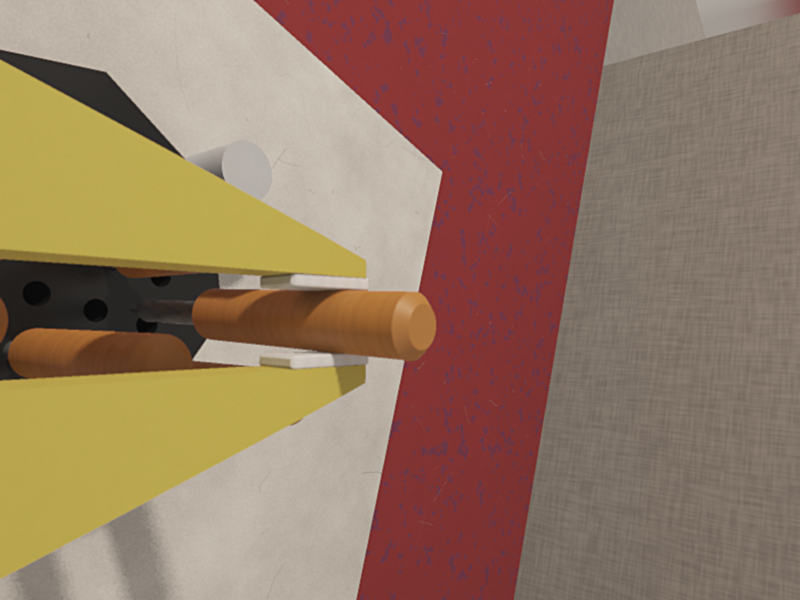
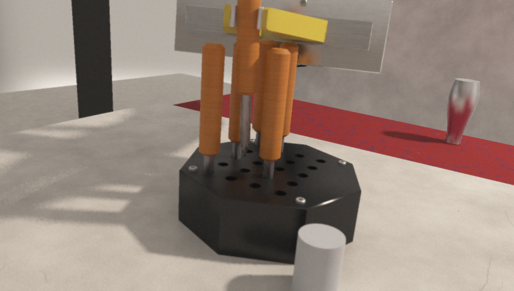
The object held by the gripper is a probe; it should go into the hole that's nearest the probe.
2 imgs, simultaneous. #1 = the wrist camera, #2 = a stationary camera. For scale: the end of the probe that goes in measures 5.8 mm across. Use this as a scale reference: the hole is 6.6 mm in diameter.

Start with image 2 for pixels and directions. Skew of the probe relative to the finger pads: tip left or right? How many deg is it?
right, 2.3°
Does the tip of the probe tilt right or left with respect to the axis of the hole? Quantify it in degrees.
right, 2.2°
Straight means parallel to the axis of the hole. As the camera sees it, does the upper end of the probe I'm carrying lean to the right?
No
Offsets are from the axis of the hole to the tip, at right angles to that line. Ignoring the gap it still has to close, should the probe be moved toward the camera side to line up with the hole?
No
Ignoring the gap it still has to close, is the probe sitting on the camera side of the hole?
Yes
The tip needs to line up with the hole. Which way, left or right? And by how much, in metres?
right, 0.0008 m
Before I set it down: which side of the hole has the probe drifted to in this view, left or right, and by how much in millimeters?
Left, 0.8 millimeters
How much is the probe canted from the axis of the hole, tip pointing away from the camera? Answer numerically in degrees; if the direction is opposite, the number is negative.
0.8
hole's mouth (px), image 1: (95, 310)
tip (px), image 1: (131, 309)
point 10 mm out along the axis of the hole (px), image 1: (112, 310)
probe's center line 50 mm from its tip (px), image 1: (247, 316)
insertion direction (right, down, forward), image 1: [-0.78, 0.00, 0.63]
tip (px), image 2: (244, 156)
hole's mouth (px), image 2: (244, 170)
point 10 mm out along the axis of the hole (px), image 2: (246, 154)
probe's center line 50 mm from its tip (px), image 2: (247, 68)
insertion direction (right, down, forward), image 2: [-0.08, 0.95, 0.32]
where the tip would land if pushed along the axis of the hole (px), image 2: (243, 173)
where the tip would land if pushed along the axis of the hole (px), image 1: (113, 309)
